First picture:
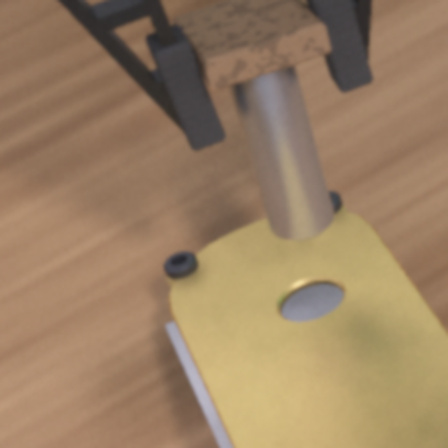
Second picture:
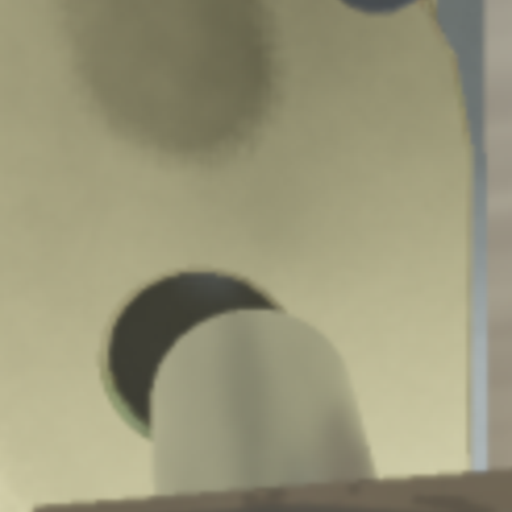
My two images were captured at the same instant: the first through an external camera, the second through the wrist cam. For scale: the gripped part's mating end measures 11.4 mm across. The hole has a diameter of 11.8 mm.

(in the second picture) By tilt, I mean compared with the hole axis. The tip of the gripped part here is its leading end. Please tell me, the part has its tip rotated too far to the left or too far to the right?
Too far to the left.

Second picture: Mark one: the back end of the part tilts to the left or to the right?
right

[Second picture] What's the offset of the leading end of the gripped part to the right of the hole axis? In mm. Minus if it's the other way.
3.2

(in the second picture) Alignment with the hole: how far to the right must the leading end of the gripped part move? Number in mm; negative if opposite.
-3.2

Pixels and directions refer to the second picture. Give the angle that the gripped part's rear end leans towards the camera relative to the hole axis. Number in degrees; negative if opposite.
1

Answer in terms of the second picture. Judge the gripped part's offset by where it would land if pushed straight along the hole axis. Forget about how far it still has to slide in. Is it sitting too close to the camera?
Yes

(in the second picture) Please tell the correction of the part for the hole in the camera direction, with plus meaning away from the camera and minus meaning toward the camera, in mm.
+3.2 mm
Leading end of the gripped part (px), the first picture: (304, 228)
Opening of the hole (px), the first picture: (310, 298)
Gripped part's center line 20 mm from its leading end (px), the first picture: (276, 127)
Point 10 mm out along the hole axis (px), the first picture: (293, 254)
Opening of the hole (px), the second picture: (200, 362)
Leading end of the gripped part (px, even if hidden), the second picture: (251, 393)
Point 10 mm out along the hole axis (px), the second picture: (192, 424)
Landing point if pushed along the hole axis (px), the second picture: (255, 319)
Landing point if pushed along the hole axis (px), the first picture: (324, 282)
